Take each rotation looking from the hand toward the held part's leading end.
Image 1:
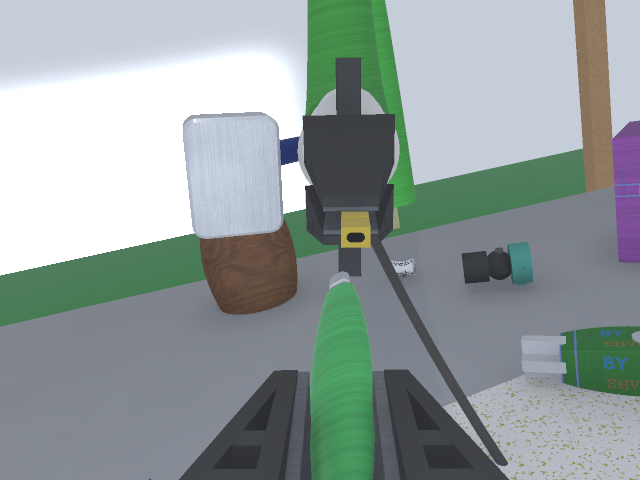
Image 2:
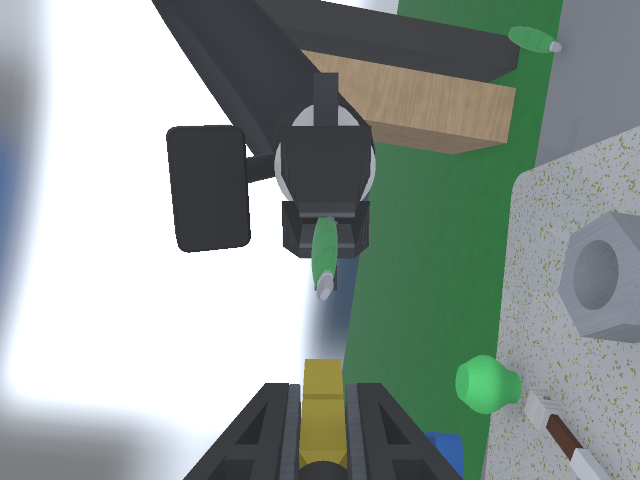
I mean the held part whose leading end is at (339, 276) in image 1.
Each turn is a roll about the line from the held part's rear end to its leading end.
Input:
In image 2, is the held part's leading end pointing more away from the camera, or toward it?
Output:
toward

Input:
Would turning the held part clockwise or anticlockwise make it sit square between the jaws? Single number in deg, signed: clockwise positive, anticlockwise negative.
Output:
29

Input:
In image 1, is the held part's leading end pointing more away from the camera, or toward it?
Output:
away
